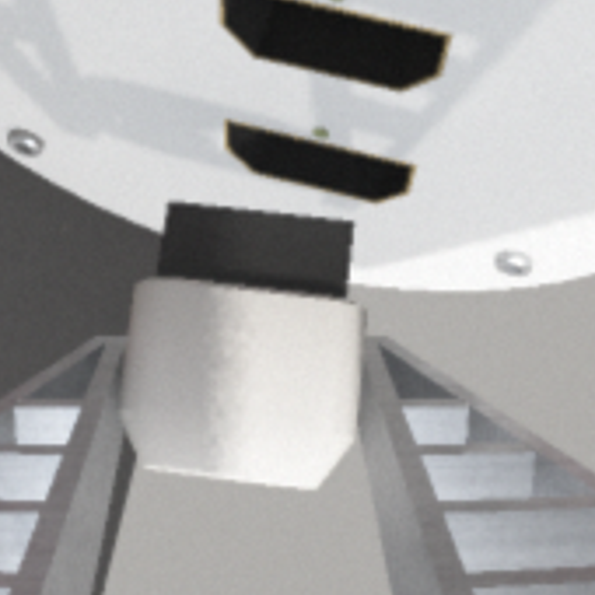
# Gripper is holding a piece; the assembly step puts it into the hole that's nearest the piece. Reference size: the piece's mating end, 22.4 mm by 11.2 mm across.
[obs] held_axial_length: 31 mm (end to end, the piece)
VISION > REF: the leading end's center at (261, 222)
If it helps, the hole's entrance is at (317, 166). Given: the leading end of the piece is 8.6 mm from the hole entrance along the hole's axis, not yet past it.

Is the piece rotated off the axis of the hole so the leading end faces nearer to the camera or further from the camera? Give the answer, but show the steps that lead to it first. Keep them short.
If it were straight, the piece would be seen about 66° from end-on
It's seen about 75° from end-on
Its back end leans 75 - 66 = 9° further from the camera, so its leading end points nearer to the camera
Answer: Nearer

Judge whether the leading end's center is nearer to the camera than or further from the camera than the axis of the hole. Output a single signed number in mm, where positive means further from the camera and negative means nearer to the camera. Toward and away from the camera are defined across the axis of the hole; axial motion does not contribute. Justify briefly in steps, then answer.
Leading end at (261, 222), hole at (317, 166)
Gap along the axis ≈ 8.6 mm
Pushed straight in, it lands at (278, 163)
Its miss has a component of 8.0 px further from the camera
Scale that way ≈ 3.67 px/mm
Offset = 8.0 / 3.67 = 2.2 mm
Answer: 2.2

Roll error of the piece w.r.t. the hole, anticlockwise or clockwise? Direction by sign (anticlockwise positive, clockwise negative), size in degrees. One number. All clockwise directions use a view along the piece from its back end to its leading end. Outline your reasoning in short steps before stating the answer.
Across its leading end, its midline runs from (171, 212) to (351, 232)
Matched to the hole, that would run from (171, 213) to (351, 232)
So it's rolled about 1° clockwise
Answer: -1

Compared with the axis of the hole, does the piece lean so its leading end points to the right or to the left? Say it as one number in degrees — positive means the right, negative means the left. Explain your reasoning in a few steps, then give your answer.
Leading end at (261, 222)
30 mm back along its center line: (231, 466)
If it were straight, that would be at (192, 452)
The difference has a component of 41.0 px to the right
At about 8.62 px/mm, that's 41.0 / 8.62 = 4.8 mm
Its back end leans asin(4.8 / 30) = 9° that way, so its leading end points to the left
Answer: -9
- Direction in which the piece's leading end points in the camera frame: [0.12, -0.96, 0.25]
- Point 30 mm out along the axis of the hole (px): (253, 390)
